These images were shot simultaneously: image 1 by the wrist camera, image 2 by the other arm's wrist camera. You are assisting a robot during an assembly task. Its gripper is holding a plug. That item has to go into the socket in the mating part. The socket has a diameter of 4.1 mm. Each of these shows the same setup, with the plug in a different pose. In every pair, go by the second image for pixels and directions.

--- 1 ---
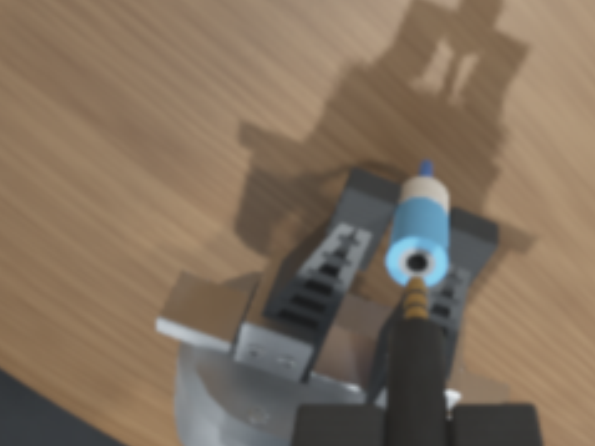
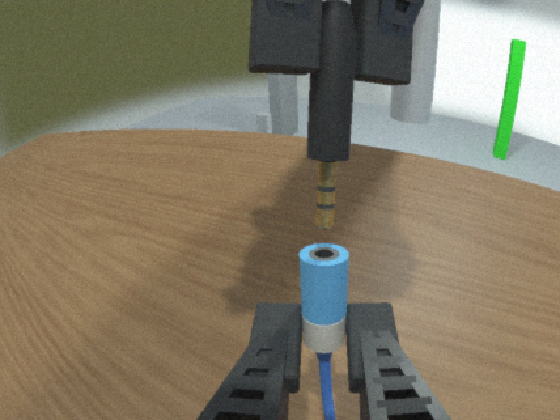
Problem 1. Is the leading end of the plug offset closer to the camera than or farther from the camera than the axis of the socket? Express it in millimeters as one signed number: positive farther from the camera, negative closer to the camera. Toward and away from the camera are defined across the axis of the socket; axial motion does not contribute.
0
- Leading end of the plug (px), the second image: x=324, y=227
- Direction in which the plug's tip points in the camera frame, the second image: [-0.05, 0.91, 0.41]

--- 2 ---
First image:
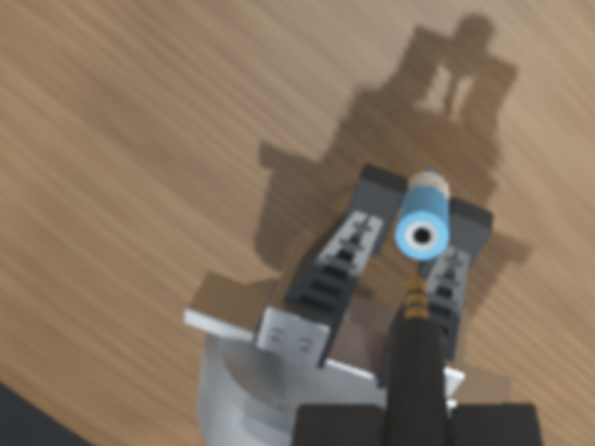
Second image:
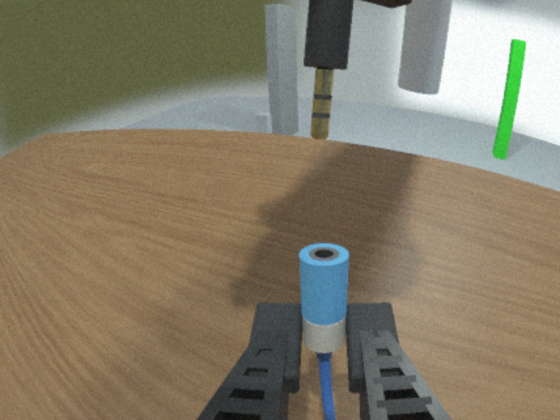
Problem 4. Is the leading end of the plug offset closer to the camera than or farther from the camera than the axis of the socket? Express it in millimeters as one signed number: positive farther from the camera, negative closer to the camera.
3
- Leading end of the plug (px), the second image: x=319, y=138
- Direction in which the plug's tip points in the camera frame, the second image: [-0.08, 0.87, 0.49]

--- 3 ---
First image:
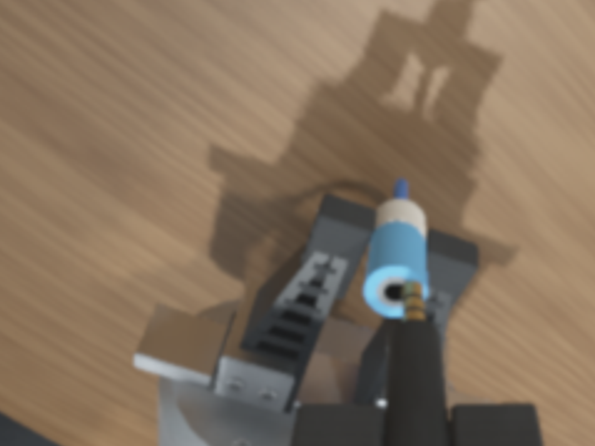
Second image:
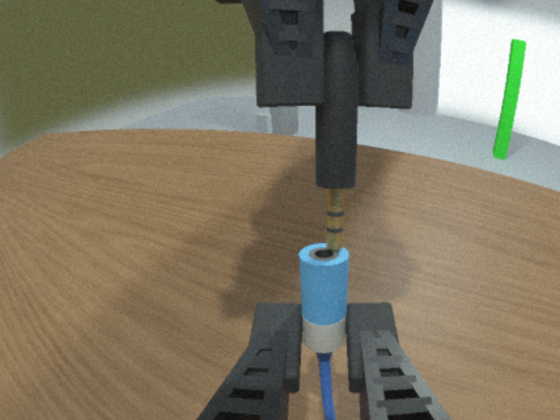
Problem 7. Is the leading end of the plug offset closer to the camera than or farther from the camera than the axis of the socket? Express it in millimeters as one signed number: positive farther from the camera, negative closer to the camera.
2
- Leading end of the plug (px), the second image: x=334, y=248
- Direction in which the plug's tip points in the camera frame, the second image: [0.00, 0.91, 0.41]
